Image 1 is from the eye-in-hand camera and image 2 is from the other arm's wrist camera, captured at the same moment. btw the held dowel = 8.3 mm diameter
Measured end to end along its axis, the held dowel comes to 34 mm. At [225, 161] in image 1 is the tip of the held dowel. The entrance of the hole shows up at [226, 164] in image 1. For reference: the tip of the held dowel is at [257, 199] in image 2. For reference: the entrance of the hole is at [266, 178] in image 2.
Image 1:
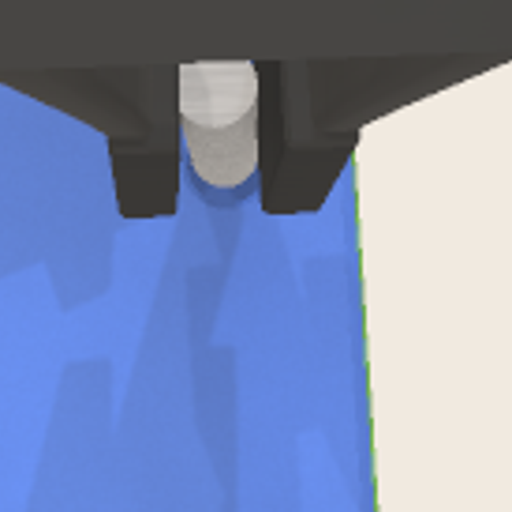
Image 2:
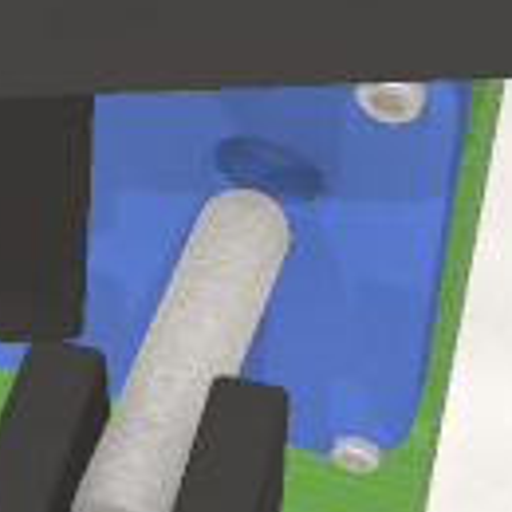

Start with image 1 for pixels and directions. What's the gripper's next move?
It's lined up and straight, so guide it straight in.
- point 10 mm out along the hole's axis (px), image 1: [226, 148]
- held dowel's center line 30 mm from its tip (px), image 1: [216, 96]
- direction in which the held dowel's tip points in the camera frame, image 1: [0.17, 0.19, 0.97]
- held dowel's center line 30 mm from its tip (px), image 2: [136, 485]
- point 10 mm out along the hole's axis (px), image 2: [232, 268]
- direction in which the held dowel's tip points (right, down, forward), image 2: [0.28, -0.79, 0.54]
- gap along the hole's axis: 2.4 mm
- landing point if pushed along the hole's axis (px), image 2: [265, 178]
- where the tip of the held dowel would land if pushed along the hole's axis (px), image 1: [225, 164]

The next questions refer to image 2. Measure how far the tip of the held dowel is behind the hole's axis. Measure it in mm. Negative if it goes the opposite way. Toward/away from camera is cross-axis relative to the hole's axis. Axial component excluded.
0.1
